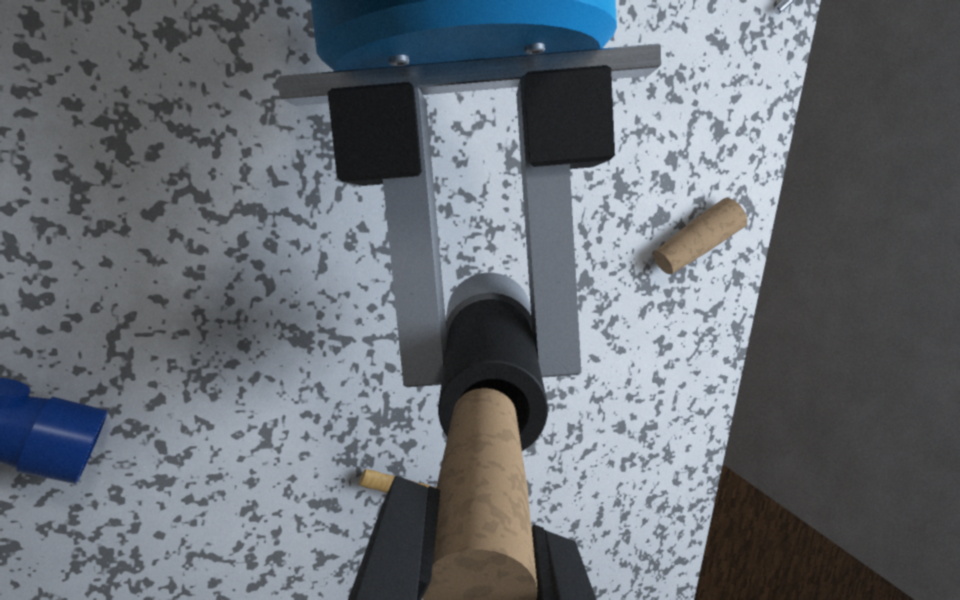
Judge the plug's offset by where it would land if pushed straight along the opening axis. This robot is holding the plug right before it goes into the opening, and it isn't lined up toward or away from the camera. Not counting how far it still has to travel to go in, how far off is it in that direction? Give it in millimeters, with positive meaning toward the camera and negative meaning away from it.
+4.4 mm
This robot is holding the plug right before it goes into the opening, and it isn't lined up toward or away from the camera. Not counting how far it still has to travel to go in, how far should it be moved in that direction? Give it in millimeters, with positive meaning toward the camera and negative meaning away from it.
-4.4 mm
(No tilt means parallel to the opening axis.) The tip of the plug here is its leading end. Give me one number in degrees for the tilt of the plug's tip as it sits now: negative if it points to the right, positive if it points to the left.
-2°
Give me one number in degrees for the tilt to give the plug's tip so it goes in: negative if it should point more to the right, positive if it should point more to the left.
+2°
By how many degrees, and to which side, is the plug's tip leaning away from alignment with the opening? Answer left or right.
2 degrees, right
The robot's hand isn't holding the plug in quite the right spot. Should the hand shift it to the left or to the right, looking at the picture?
It should shift it to the right.
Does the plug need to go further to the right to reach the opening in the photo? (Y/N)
Y
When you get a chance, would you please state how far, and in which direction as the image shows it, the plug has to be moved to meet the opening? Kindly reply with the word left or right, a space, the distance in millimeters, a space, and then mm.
right 2.0 mm
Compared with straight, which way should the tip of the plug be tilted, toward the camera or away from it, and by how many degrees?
Away from the camera, 7°
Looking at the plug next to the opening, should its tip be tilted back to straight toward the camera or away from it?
Its tip should be tilted back away from the camera.
